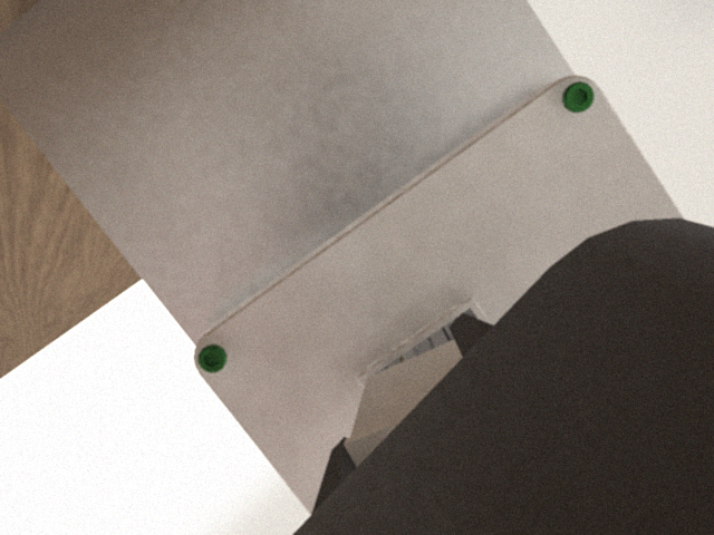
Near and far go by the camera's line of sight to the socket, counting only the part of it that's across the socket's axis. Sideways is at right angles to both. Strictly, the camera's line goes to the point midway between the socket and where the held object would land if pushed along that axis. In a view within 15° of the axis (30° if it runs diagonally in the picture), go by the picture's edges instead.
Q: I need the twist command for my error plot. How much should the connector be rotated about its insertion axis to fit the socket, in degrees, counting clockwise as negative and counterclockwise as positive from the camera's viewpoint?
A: 8°
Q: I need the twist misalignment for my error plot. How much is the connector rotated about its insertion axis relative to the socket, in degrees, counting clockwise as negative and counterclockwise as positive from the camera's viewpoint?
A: -8°
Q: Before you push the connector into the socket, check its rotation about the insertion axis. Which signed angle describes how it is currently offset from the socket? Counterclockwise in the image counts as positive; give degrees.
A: -8°
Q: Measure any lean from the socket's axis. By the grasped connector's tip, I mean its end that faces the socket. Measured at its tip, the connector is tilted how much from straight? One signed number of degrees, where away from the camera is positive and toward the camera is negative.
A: -3°
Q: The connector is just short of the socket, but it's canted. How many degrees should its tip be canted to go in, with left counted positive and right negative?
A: +10°
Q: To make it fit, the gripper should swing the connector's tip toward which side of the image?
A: Left
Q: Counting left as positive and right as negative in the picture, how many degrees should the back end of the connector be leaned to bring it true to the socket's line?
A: -10°
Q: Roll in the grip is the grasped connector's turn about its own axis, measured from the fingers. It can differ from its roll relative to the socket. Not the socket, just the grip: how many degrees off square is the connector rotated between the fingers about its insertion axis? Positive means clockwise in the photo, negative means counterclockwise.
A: 21°
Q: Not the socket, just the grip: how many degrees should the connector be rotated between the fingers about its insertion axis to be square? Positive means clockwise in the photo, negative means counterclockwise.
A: -21°
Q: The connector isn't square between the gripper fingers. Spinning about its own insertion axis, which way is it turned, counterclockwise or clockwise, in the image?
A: clockwise
